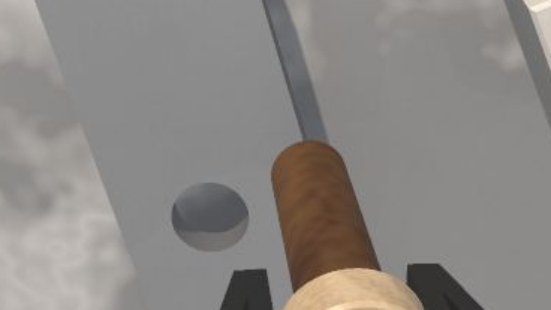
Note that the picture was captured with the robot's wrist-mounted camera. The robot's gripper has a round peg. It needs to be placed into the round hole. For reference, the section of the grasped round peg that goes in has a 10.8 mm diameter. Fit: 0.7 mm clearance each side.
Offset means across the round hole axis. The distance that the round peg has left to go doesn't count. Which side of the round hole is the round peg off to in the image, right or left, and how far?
Right, 14.3 mm
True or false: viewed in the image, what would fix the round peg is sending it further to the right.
False
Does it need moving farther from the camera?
Yes.
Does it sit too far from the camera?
No.
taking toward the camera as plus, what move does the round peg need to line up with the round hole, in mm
-13.3 mm
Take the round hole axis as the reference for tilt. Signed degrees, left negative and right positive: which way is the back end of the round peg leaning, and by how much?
+5.6°
